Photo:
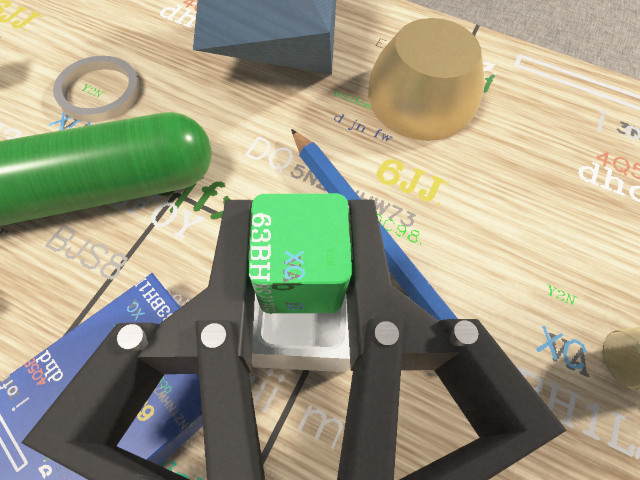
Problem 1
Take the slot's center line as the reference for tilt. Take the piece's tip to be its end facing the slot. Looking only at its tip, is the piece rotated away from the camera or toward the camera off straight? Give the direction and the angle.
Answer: Away from the camera, 3°
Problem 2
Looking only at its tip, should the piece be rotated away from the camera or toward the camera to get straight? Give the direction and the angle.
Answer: Toward the camera, 3°
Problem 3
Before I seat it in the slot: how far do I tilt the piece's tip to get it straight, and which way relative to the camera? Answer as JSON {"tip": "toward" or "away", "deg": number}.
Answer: {"tip": "toward", "deg": 3}
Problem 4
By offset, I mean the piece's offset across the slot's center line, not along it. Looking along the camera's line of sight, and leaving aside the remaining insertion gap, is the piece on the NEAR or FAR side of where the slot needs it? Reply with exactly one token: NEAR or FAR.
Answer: FAR
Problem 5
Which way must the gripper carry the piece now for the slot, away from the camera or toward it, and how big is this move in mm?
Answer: Toward the camera, 3 mm.
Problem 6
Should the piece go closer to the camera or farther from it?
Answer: Closer
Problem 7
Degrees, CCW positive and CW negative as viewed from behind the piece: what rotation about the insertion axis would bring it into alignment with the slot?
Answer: -4°
